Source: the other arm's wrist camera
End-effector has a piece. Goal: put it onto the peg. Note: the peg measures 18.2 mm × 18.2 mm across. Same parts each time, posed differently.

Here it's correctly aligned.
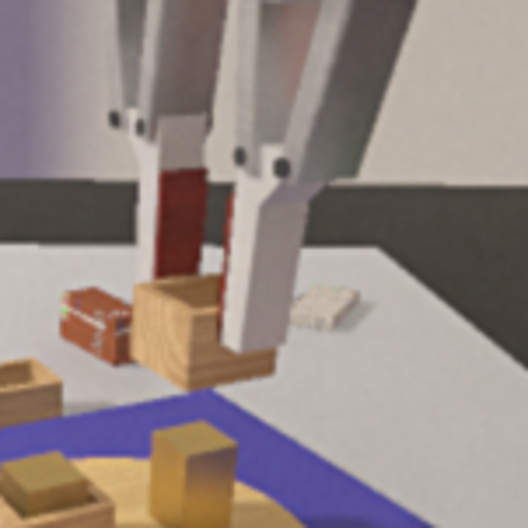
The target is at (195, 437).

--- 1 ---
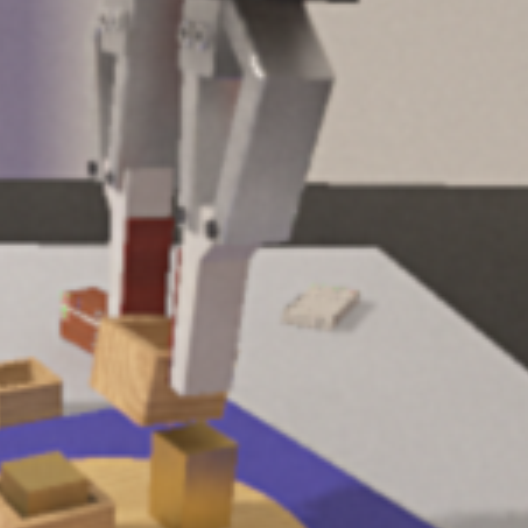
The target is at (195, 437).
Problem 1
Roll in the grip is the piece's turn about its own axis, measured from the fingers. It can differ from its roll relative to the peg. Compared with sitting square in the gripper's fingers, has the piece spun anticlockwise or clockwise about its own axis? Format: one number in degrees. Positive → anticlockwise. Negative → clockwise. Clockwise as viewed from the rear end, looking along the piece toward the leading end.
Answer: 10

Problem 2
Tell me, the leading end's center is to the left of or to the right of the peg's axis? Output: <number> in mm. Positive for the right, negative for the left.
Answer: -12.8

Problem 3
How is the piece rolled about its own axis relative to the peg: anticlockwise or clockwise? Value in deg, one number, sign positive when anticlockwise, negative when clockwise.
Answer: 3

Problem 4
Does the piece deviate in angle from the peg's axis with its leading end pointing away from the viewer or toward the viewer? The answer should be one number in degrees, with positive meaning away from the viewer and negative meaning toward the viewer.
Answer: -2
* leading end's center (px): (154, 401)
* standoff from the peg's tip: 6.0 mm

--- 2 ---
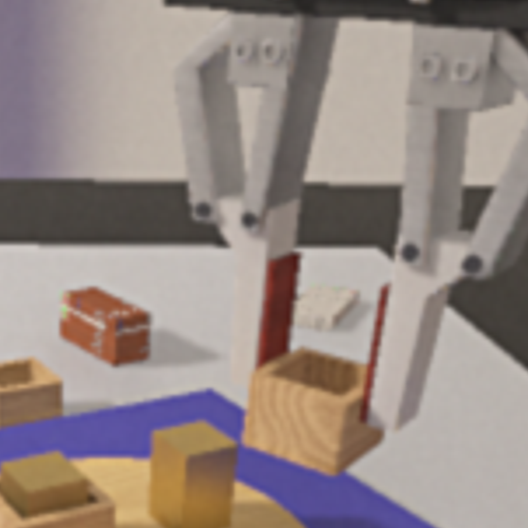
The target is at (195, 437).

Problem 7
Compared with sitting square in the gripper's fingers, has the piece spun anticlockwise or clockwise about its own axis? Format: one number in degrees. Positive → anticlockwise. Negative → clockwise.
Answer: 0

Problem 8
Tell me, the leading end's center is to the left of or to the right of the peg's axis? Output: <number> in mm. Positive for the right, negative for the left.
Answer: 33.8

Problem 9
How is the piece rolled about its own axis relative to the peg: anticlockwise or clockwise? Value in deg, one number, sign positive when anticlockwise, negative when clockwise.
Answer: 22

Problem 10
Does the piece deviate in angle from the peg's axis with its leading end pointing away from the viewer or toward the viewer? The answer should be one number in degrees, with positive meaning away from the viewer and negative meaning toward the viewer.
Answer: 0
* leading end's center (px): (313, 442)
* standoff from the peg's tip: 1.7 mm

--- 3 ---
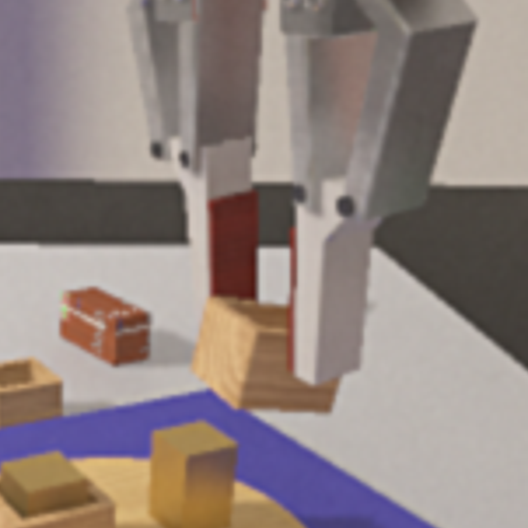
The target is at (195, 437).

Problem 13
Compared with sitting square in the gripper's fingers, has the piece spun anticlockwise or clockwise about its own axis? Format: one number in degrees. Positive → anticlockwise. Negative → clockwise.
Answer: -9

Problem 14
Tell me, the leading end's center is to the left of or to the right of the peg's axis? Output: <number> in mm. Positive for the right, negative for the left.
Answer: 16.7

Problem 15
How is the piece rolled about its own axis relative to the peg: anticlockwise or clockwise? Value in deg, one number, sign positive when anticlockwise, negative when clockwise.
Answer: -9

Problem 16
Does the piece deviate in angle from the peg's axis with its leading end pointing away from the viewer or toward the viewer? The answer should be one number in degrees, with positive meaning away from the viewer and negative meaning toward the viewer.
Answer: -5
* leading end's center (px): (259, 391)
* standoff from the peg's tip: 18.2 mm

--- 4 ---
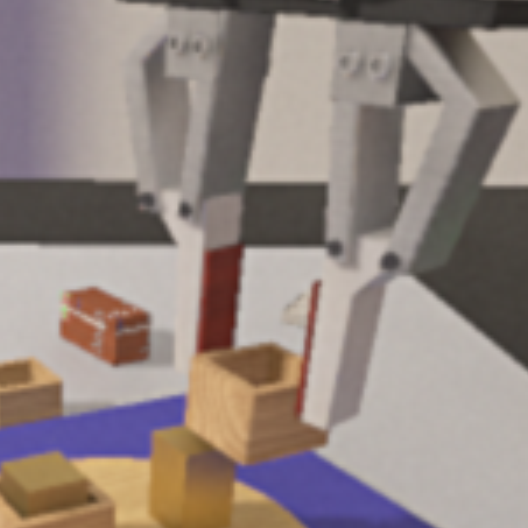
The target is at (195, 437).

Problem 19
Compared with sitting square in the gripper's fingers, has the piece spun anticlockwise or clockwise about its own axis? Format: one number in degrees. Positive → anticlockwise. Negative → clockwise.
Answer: -13

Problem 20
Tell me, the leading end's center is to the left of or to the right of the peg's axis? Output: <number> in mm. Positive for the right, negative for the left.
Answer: 17.2

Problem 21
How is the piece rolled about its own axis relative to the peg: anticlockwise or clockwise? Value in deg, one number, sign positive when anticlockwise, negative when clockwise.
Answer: 1

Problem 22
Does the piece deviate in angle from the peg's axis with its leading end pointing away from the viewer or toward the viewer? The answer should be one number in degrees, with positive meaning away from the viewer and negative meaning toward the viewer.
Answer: 0
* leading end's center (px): (255, 435)
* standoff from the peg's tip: 2.0 mm

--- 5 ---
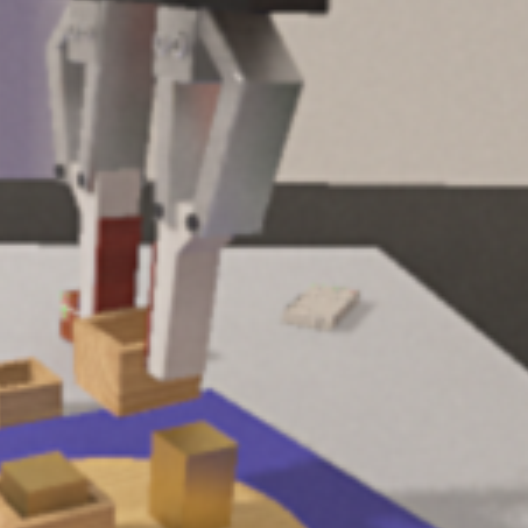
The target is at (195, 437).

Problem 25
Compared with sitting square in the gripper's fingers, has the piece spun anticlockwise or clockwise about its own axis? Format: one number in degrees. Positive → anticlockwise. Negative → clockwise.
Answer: 0

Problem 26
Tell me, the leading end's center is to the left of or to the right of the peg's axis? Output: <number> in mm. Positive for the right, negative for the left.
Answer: -18.8

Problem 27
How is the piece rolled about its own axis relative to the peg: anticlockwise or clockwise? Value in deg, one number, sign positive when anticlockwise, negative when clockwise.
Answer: 0

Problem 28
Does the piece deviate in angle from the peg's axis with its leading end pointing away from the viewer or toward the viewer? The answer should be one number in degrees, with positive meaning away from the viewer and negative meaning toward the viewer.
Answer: 2
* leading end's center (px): (136, 390)
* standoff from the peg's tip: 2.0 mm
